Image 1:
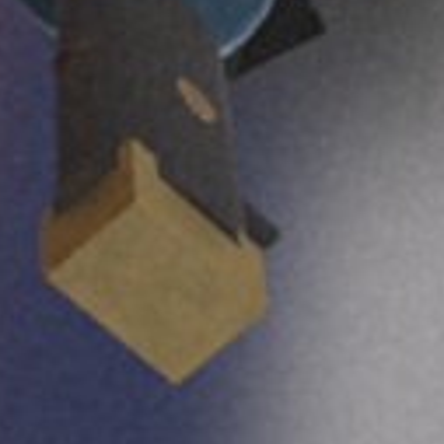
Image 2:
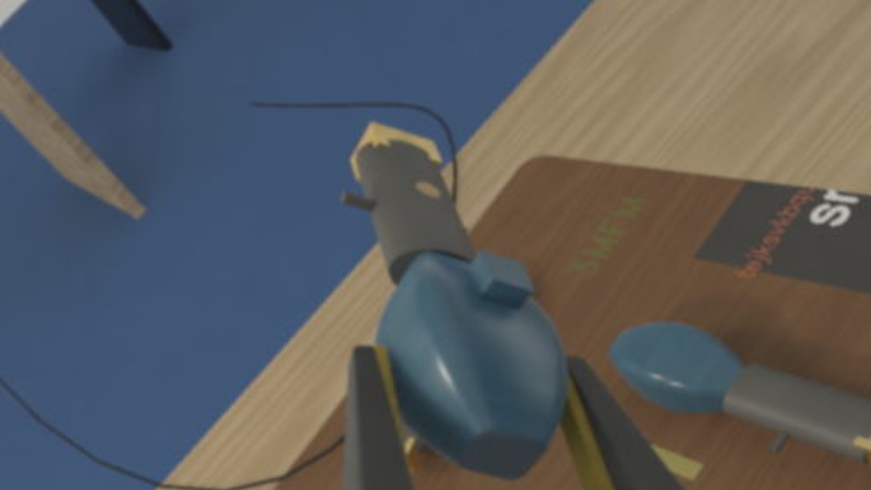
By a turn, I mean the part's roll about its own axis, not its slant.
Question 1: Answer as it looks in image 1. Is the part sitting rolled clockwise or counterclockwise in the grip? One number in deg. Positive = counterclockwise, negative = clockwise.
16
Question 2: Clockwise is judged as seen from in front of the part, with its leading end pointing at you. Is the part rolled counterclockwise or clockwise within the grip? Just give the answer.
counterclockwise
